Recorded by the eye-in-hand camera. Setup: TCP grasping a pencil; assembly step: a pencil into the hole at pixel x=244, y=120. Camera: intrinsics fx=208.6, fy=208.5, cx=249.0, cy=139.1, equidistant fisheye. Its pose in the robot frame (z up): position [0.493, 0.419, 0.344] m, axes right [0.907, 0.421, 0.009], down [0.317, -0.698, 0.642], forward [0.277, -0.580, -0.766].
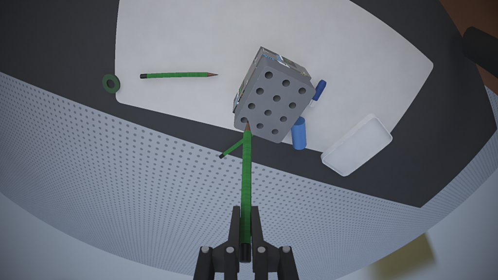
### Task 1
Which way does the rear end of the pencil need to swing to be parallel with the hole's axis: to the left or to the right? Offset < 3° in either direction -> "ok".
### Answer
ok
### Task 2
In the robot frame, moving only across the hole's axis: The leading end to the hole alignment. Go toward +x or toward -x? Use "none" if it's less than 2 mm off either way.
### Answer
+x
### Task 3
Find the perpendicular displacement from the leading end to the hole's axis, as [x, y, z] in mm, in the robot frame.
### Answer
[12.6, -40.5, 0.0]
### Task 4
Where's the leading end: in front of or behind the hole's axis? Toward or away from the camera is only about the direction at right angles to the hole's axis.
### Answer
In front
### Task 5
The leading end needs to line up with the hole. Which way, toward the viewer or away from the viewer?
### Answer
Away
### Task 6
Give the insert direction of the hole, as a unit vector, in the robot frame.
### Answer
[0.00, 0.00, -1.00]
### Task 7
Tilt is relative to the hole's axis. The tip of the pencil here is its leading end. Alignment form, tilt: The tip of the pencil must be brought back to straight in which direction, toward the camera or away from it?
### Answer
The tip must be brought back 9° away from the camera.
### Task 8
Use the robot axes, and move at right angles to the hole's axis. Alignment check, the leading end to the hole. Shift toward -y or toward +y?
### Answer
-y
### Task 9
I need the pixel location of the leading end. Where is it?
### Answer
(247, 120)
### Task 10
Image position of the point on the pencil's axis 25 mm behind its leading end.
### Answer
(247, 137)
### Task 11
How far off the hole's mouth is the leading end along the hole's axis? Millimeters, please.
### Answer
Unclear from this far: about 41 to 73 mm. A closer look would help.
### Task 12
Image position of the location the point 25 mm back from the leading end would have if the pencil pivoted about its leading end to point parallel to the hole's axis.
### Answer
(247, 134)
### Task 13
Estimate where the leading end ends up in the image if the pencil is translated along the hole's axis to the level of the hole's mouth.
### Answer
(247, 94)
